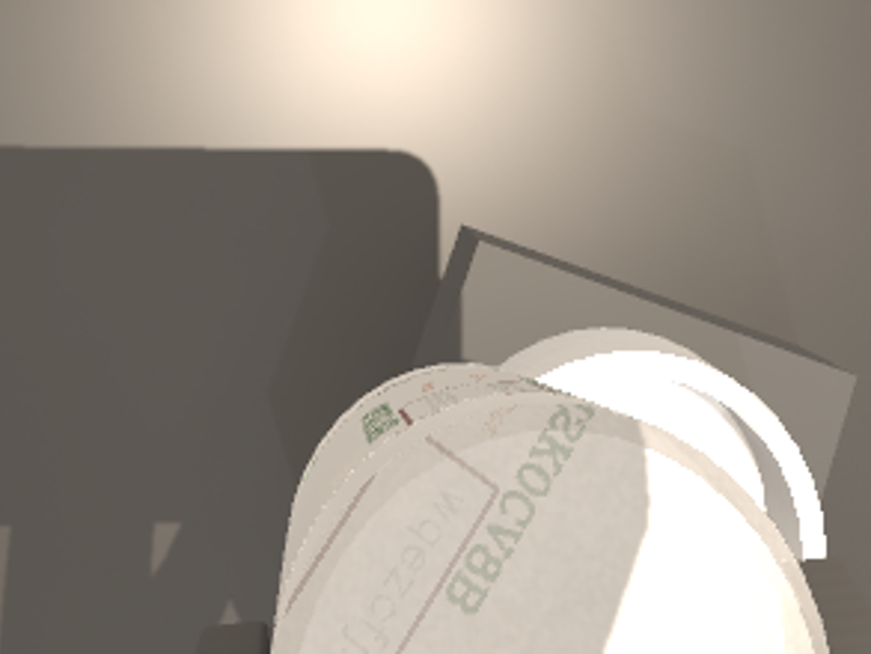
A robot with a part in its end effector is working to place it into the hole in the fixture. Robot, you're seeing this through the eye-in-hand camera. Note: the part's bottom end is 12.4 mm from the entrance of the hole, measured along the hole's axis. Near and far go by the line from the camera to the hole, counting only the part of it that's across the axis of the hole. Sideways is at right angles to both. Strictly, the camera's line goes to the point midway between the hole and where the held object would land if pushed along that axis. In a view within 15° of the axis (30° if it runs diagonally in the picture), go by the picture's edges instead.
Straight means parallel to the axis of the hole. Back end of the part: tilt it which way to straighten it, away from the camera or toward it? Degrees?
Away from the camera, 8°
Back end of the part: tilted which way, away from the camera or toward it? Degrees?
Toward the camera, 8°
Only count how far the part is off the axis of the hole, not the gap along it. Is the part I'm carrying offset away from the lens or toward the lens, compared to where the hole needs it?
It's offset toward the lens.
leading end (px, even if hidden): [459, 542]
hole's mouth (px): [634, 557]
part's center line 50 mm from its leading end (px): [514, 638]
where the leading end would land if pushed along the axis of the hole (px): [449, 512]
